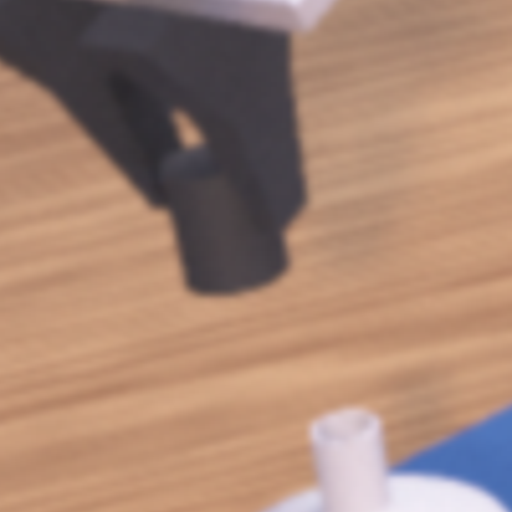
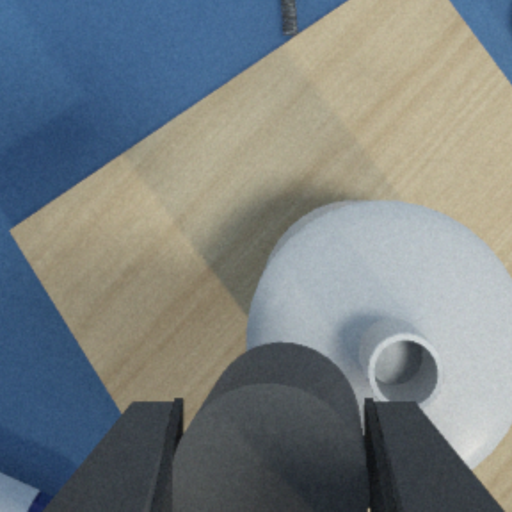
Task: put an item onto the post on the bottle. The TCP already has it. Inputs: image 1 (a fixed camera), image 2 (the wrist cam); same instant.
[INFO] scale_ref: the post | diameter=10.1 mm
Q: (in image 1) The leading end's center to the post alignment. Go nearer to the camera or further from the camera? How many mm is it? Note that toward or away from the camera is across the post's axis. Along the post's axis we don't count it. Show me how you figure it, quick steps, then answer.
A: Image 1: leading end at (238, 276), post at (344, 427)
Image 2: leading end at (283, 421), post at (406, 373)
Let g be the gap along the axis, d the offset away from image 1's camera, and s the offset to the right in image 1
s ≈ -11.6 mm
In image 1 it looks 24.2 mm out along the axis: 0.9 g + 0.43 d = 24.2
In image 2 it looks -2.9 mm out along the axis: 0.25 g - 0.96 d - 0.17 s = -2.9
Solving: g = 21.8 mm, d = 10.7 mm
Answer: Nearer, 10.7 mm
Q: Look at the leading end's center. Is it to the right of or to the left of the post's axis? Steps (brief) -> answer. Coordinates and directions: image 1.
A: Leading end at (238, 276), post at (344, 427)
Gap along the axis ≈ 21.8 mm
Pushed straight on, it lands at (261, 409)
Its miss has a component of 79.3 px to the left
Scale that way ≈ 6.82 px/mm
Offset = 79.3 / 6.82 = 11.6 mm
Answer: Left
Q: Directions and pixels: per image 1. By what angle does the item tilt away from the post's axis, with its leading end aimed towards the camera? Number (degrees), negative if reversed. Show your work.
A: Leading end at (238, 276)
10 mm back along its center line: (224, 213)
If it were straight, that would be at (227, 213)
The difference has a component of 0.9 px further from the camera
At about 2.63 px/mm, that's 0.9 / 2.63 = 0.3 mm
Its back end leans asin(0.3 / 10) = 2° that way, so its leading end points nearer to the camera
Answer: 2
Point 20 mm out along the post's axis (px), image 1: (323, 302)
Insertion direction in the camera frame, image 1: [0.14, 0.93, 0.33]
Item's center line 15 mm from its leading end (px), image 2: (272, 472)
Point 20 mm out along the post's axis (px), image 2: (433, 415)
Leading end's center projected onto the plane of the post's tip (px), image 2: (285, 374)
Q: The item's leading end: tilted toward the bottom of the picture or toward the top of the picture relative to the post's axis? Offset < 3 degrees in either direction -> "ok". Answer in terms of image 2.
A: ok
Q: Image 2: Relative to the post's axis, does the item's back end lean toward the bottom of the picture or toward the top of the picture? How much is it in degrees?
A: 0 degrees
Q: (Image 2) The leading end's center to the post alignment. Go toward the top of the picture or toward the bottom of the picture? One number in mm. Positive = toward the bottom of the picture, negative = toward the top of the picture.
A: -0.2
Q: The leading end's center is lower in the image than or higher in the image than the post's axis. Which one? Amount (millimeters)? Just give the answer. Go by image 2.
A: Lower, 0.2 mm
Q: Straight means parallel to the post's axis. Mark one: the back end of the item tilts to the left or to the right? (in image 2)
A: left
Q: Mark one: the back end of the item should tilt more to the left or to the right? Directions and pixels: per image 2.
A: right
